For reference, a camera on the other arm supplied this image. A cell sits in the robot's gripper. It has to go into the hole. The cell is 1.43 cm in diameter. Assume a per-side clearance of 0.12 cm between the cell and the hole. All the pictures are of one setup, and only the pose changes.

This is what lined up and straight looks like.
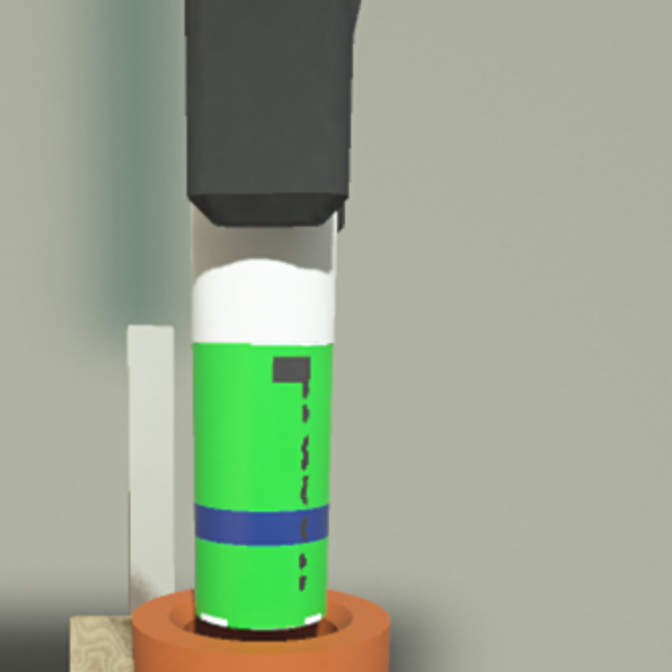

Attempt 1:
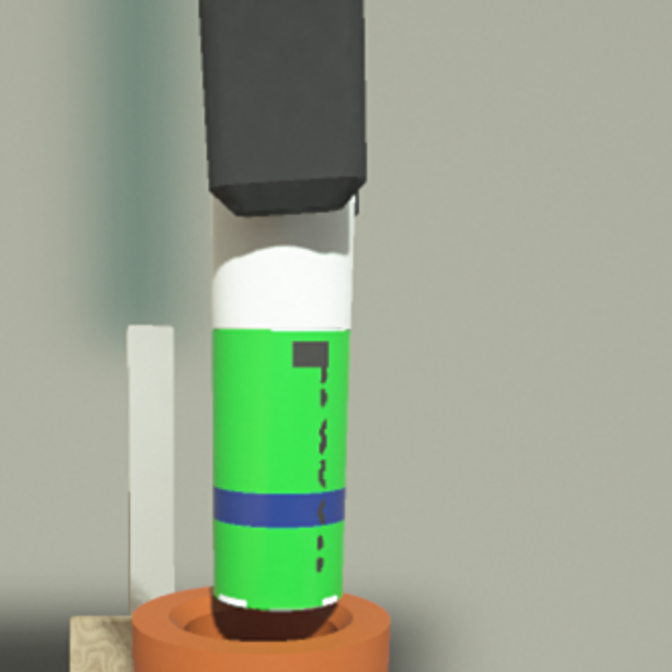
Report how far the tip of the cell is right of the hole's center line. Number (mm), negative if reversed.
2
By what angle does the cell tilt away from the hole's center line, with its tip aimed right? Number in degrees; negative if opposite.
0
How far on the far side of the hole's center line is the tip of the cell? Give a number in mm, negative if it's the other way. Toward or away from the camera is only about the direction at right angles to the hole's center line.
2
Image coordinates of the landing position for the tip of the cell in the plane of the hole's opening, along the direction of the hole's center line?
(277, 608)

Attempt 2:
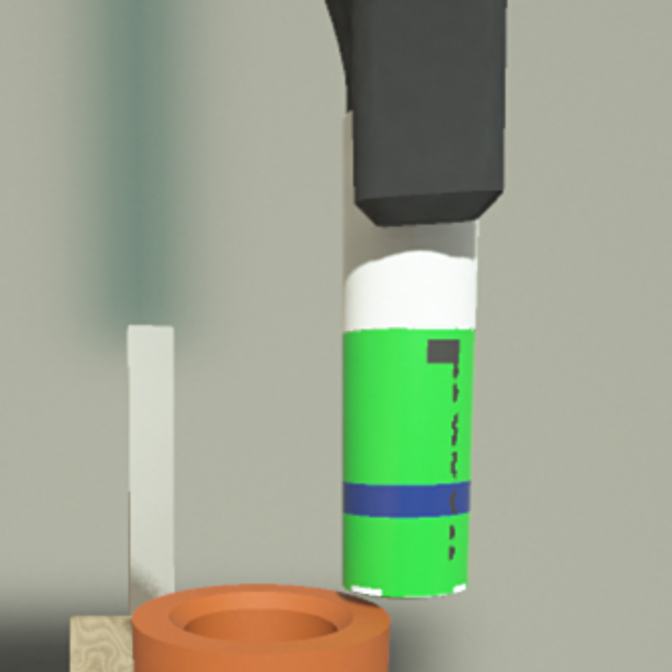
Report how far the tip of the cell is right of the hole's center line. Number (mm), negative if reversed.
16
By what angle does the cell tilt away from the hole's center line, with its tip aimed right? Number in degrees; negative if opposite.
2
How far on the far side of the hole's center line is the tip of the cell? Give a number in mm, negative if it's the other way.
8
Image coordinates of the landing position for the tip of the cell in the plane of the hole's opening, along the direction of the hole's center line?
(403, 600)

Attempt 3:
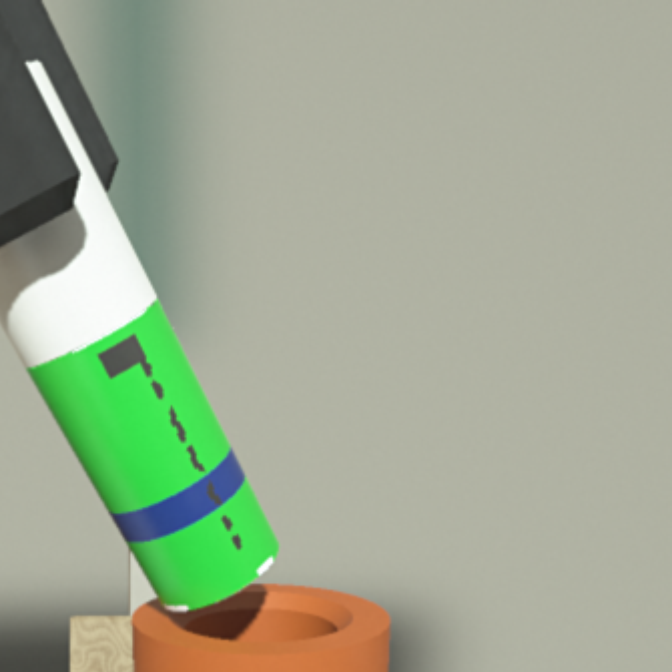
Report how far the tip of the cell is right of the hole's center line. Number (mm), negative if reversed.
-4
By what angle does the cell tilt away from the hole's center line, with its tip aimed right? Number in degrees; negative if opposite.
26
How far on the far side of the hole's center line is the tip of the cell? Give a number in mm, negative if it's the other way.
0
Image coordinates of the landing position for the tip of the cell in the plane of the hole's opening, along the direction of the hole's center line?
(220, 613)

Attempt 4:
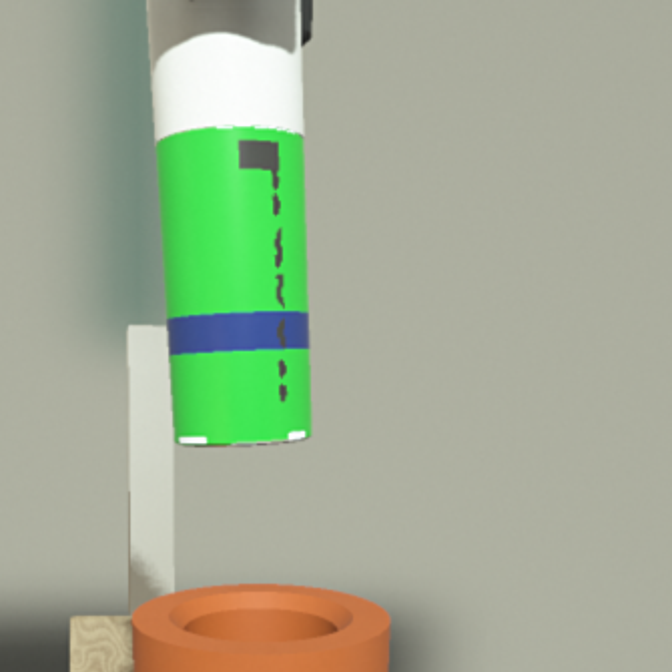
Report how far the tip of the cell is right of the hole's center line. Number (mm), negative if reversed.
-2
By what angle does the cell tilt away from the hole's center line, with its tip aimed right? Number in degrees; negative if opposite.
3
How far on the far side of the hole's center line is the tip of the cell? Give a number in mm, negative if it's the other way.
0
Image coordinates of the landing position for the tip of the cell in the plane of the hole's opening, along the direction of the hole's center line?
(242, 615)

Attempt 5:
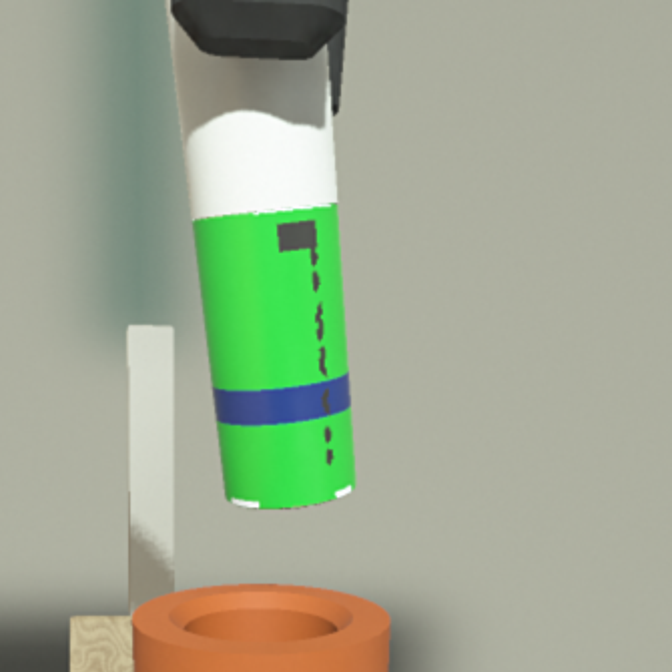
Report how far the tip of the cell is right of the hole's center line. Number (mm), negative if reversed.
3
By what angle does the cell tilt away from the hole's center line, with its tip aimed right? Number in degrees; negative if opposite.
6
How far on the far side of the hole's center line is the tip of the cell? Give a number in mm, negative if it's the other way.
3
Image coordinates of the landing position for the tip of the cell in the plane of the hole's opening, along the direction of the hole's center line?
(288, 606)

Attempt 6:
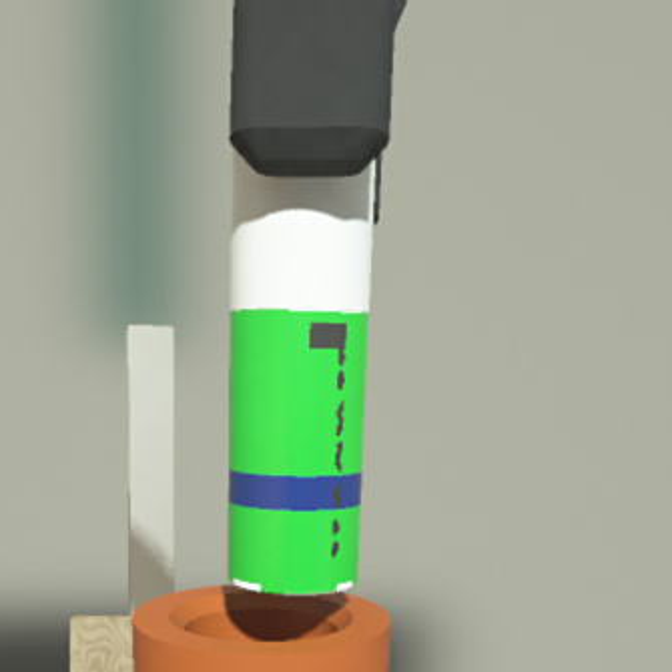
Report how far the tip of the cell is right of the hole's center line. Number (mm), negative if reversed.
3
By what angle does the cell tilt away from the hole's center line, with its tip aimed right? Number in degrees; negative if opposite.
-1
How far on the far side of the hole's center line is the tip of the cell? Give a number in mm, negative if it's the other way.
2
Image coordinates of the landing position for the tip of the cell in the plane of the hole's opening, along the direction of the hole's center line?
(291, 609)

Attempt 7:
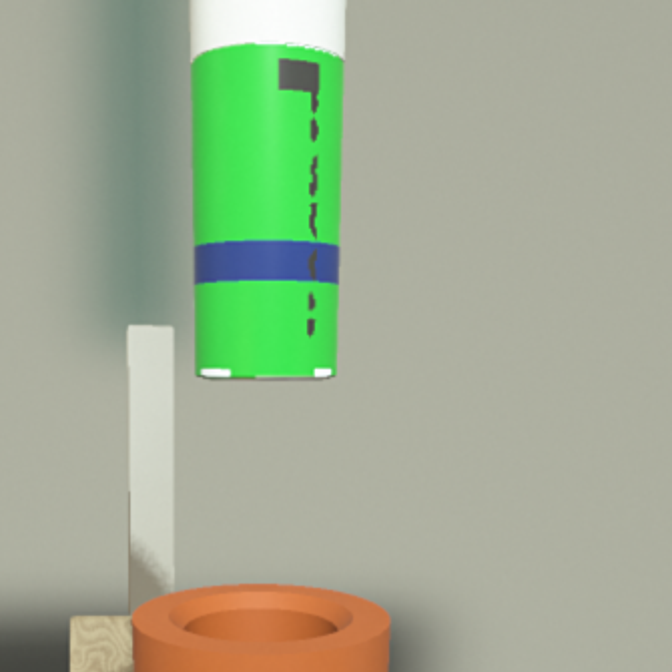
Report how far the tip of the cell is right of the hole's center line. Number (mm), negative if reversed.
0
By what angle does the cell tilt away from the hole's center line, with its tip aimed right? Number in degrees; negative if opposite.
0
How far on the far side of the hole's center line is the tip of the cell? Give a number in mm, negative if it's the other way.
-1
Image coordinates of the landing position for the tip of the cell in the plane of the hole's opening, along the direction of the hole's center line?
(264, 616)
